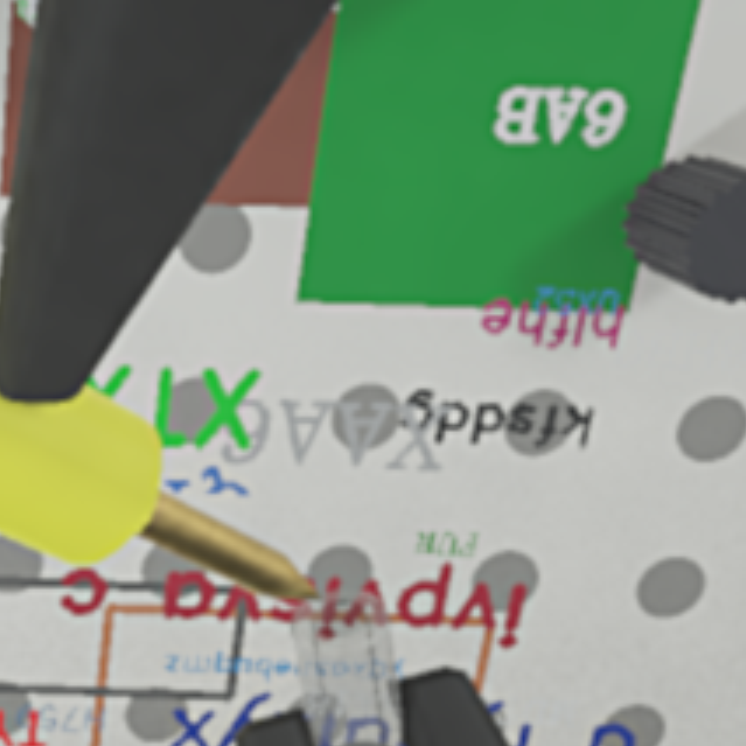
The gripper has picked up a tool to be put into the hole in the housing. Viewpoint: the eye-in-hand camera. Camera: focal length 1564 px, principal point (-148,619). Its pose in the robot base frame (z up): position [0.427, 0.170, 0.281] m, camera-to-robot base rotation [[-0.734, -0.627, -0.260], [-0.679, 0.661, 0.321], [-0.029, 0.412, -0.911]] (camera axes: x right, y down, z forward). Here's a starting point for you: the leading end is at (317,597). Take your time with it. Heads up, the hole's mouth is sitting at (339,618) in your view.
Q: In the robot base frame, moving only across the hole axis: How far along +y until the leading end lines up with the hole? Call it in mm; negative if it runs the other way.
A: -1.0
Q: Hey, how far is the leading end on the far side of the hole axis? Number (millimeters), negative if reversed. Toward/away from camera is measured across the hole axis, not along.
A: 0.0
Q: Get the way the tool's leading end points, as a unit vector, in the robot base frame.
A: [-0.91, -0.16, -0.39]
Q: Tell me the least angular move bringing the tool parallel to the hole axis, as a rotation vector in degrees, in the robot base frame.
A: [14, 4, -35]
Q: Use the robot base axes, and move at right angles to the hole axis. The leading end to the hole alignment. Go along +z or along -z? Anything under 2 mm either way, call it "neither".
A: neither
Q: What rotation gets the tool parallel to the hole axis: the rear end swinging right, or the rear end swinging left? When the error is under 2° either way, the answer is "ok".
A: Right
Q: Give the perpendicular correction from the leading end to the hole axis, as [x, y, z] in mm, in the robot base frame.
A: [-0.7, -1.0, 0.2]
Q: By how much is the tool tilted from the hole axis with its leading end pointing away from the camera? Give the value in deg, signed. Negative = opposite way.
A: 19.6
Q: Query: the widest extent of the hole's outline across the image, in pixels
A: 58
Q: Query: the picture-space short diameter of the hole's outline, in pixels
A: 37
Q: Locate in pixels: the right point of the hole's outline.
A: (368,614)
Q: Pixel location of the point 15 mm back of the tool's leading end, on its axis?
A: (172,524)
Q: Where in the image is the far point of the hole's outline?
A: (336,600)
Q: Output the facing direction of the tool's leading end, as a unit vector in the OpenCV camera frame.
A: [0.79, 0.31, 0.54]
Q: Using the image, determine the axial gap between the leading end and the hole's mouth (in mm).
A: 2.3
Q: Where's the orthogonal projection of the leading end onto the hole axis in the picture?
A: (335,594)
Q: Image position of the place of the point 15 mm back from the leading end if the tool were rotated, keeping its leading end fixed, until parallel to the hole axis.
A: (290,425)
